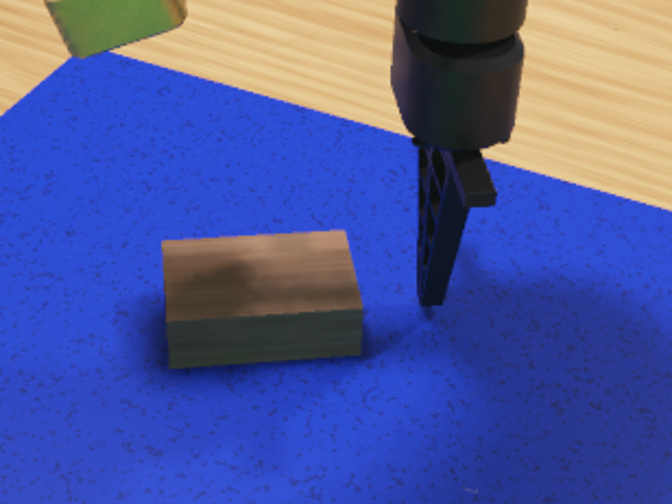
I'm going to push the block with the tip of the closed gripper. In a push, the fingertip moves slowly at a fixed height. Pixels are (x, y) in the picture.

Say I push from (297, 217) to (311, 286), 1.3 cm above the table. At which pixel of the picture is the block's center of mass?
(259, 297)

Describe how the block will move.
It slides, and turns clockwise by about 30° (seen from above).
